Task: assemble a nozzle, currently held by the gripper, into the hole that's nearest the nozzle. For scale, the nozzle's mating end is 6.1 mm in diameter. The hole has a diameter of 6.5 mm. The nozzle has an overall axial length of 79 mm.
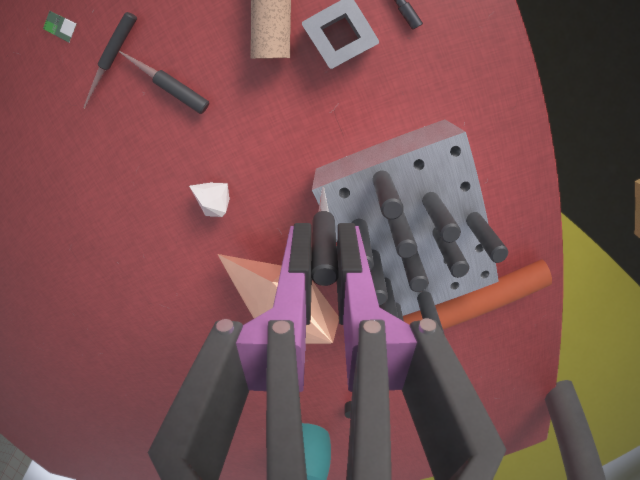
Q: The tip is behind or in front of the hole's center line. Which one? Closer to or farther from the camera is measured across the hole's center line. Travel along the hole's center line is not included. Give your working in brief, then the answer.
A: Tip at (323, 187), hole at (344, 193)
Gap along the axis ≈ 0.2 mm
Pushed straight in, it lands at (323, 187)
Its miss has a component of 4.7 px toward the viewer
Scale that way ≈ 1.66 px/mm
Offset = 4.7 / 1.66 = 2.8 mm
Answer: in front
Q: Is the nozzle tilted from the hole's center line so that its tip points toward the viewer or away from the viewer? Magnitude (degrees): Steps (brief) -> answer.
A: Tip at (323, 187)
50 mm back along its center line: (324, 235)
If it were straight, that would be at (318, 228)
The difference has a component of 7.1 px away from the viewer
At about 2.05 px/mm, that's 7.1 / 2.05 = 3.5 mm
Its back end leans asin(3.5 / 50) = 4° that way, so its tip points toward the viewer
Answer: toward, 4 degrees
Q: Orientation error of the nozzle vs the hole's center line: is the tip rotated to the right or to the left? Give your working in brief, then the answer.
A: Tip at (323, 187)
50 mm back along its center line: (324, 235)
If it were straight, that would be at (318, 228)
The difference has a component of 5.3 px to the right
At about 2.32 px/mm, that's 5.3 / 2.32 = 2.3 mm
Its back end leans asin(2.3 / 50) = 3° that way, so its tip points to the left
Answer: left
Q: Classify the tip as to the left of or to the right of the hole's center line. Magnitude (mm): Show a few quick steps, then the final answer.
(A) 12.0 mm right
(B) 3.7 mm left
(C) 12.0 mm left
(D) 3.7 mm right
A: Tip at (323, 187), hole at (344, 193)
Gap along the axis ≈ 0.2 mm
Pushed straight in, it lands at (323, 187)
Its miss has a component of 21.4 px to the left
Scale that way ≈ 1.79 px/mm
Offset = 21.4 / 1.79 = 12.0 mm
Answer: C
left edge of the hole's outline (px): (338, 192)
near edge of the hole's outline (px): (344, 187)
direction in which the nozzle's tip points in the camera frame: [0.00, -0.54, 0.84]
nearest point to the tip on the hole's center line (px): (344, 193)
